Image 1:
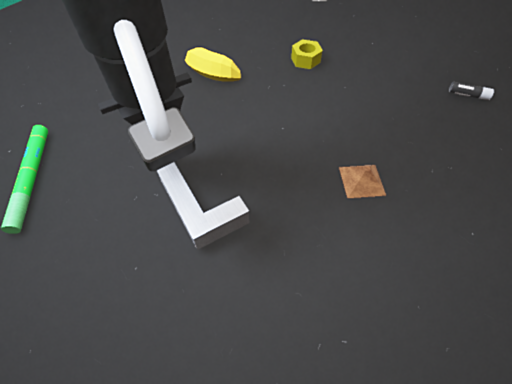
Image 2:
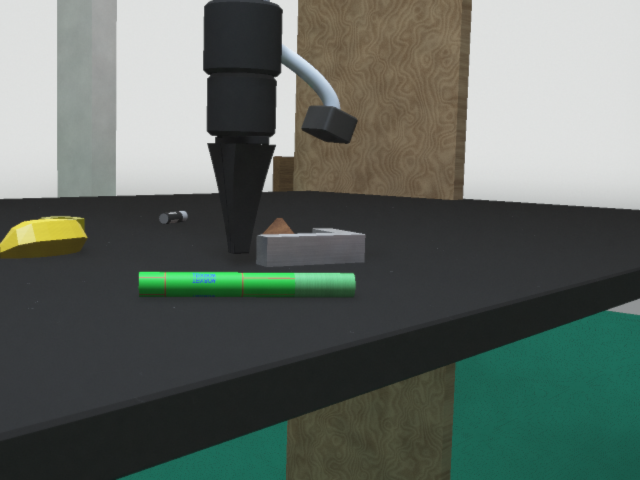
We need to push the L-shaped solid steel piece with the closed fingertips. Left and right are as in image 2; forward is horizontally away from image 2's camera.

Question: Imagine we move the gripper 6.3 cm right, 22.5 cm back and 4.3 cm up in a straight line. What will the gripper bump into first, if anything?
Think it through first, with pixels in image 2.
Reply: Path of the gripper's tip: (238, 252) to (313, 226)
Height above the table: 1.0 cm to 5.4 cm
Nothing is in the way.
Answer: Nothing
